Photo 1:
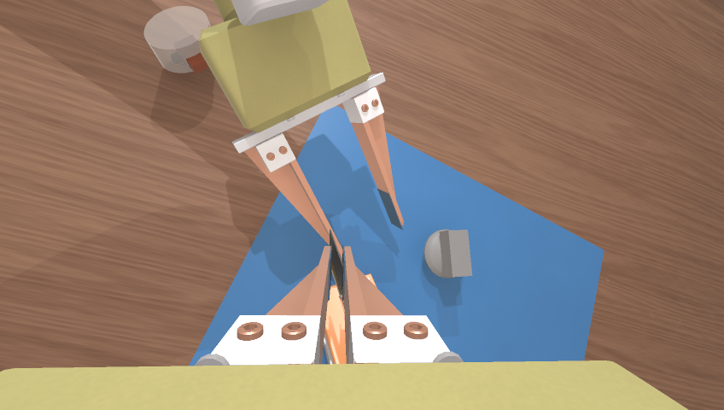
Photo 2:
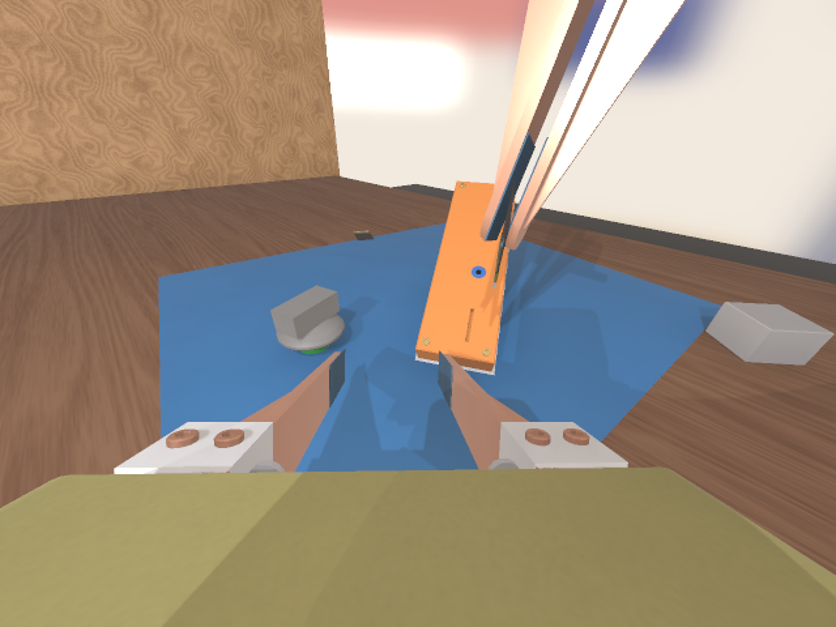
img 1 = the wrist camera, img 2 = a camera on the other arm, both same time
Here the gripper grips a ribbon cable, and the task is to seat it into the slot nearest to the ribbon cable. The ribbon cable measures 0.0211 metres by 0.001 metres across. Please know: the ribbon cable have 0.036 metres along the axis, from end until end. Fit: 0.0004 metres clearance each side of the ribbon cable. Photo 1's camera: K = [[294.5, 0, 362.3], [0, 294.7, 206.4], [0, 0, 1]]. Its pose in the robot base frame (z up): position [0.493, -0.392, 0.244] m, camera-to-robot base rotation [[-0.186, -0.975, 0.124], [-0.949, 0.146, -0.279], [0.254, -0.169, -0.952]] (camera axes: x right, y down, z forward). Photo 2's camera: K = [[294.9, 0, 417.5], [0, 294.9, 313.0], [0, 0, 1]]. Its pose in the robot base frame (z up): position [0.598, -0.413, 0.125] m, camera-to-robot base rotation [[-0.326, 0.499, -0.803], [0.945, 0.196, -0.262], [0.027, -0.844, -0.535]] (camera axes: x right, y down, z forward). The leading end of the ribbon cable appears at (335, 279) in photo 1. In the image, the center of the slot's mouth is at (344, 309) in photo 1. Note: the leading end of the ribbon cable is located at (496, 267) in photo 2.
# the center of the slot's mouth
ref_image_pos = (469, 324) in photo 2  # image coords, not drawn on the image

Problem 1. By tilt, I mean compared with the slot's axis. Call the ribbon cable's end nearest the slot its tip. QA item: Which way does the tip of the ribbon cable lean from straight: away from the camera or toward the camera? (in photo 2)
The tip leans 2° toward the camera.

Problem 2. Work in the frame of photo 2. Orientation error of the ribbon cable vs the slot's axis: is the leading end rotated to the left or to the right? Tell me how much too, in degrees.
0 degrees
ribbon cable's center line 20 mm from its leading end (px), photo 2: (504, 233)
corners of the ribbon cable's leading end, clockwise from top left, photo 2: (498, 248), (500, 249), (495, 288), (492, 287)
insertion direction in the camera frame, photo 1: [-0.08, 0.65, 0.76]
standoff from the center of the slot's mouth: 56.2 mm
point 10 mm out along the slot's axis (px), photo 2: (470, 317)
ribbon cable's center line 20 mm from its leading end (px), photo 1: (335, 263)
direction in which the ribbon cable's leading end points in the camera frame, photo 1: [-0.09, 0.62, 0.78]

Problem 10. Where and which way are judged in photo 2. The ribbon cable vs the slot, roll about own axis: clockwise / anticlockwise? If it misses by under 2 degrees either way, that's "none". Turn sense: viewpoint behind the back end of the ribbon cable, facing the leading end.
none

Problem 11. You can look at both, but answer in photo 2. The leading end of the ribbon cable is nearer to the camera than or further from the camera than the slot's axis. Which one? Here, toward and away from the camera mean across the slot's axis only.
further

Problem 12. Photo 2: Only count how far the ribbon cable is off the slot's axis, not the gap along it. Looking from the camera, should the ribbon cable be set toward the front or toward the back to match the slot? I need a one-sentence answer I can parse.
It should be set toward the front.
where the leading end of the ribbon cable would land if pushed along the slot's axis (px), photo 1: (334, 316)

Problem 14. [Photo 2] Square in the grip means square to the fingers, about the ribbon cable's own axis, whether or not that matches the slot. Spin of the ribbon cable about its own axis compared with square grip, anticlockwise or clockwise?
anticlockwise
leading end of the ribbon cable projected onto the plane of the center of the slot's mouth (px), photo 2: (484, 323)
